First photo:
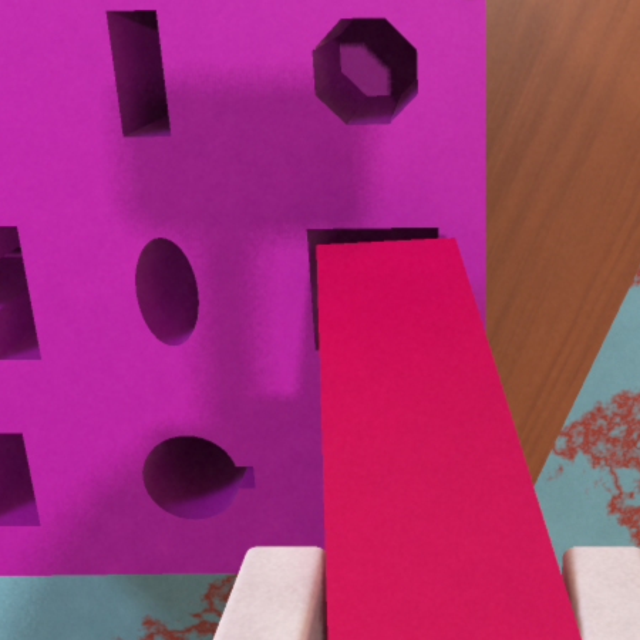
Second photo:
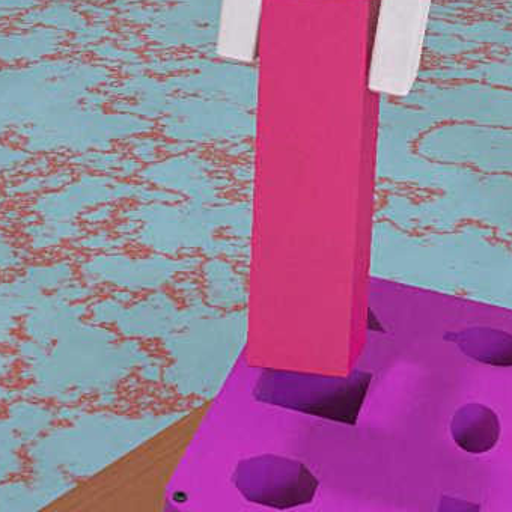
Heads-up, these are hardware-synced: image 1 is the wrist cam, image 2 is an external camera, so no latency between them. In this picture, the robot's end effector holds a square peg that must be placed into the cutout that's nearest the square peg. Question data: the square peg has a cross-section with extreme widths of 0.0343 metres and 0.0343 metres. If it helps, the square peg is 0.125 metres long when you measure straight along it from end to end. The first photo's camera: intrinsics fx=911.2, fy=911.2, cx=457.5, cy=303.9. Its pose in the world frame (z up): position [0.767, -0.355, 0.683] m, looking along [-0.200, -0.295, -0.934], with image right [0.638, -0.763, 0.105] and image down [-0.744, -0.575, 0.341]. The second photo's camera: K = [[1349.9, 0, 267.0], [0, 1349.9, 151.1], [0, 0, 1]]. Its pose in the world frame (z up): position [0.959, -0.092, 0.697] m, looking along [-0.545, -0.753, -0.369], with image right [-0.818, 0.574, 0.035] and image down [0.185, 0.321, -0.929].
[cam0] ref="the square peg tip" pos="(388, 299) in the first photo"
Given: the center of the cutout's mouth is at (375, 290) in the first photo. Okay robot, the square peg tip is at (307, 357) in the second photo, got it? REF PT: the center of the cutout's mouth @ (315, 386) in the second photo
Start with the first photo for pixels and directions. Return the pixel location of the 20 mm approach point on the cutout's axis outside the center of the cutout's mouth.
(368, 316)

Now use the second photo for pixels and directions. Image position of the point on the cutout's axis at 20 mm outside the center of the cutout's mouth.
(323, 336)

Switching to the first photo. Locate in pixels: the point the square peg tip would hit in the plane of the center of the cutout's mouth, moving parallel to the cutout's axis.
(390, 284)

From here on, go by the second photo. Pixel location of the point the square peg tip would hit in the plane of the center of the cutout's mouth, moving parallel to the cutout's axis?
(302, 385)

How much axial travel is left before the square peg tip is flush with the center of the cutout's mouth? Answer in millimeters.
11.5 mm

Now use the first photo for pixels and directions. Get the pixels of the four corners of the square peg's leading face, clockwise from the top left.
(320, 246), (451, 239), (449, 347), (328, 355)

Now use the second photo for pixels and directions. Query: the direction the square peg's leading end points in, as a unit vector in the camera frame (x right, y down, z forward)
[-0.04, 0.98, 0.18]

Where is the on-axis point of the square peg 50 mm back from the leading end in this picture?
(314, 214)

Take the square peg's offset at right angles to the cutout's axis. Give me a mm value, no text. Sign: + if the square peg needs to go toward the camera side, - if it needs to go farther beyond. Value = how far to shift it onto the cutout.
-1.0

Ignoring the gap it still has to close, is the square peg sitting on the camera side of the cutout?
Yes

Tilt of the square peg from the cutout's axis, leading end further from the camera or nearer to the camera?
nearer

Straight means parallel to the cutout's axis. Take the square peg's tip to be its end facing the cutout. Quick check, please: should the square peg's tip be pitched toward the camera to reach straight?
No

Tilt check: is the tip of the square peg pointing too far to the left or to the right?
right

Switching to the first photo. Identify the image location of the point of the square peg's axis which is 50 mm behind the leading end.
(406, 419)

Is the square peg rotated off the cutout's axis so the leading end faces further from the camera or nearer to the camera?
nearer

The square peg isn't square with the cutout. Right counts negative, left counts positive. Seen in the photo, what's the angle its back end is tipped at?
-10°

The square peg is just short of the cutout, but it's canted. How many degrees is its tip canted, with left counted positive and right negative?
+10°
